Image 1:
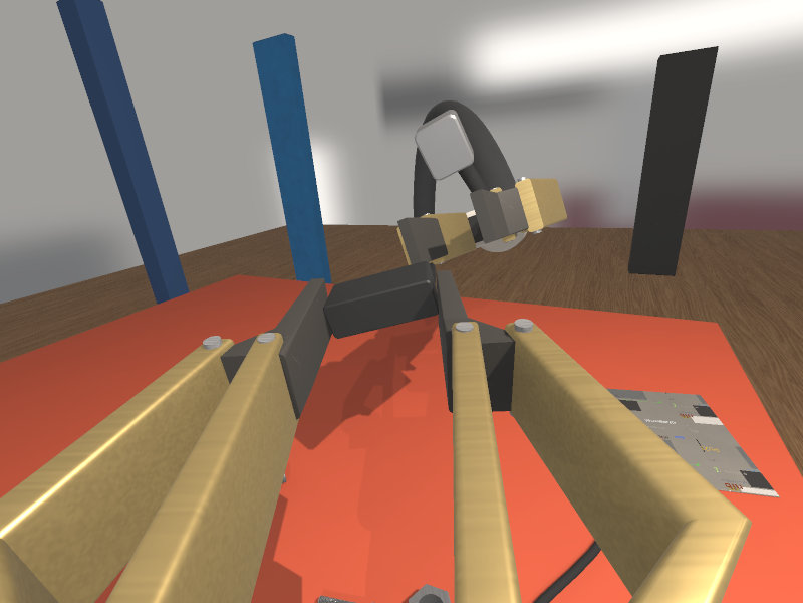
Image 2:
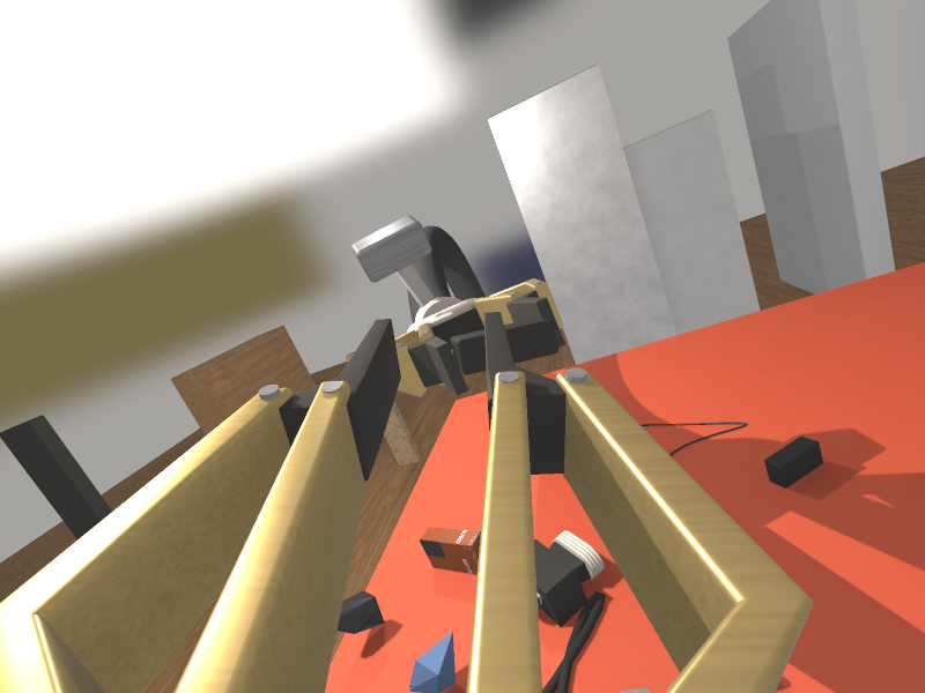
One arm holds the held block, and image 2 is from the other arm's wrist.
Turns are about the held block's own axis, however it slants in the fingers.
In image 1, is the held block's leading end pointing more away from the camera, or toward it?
Away
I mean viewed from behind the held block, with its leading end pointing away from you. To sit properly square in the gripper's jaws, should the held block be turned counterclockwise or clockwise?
Clockwise
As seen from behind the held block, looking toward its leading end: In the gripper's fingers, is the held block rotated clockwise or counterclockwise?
Counterclockwise
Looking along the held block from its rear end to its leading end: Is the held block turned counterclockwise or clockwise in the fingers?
Counterclockwise
